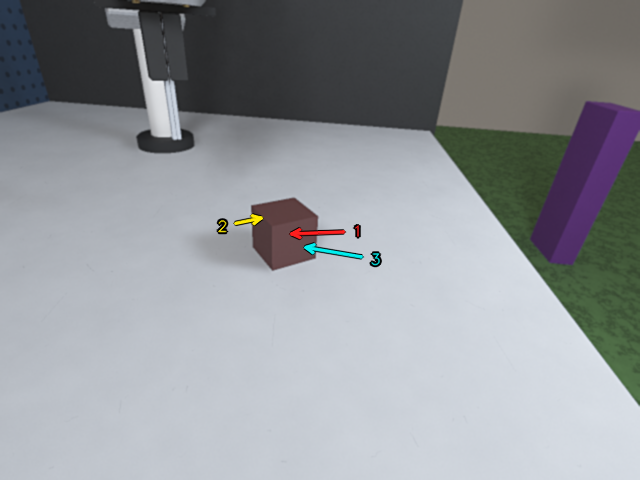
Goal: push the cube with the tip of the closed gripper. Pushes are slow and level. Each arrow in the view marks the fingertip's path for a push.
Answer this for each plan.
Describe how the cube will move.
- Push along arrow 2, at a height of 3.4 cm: It slides, and turns clockwise by about 10° (seen from above).
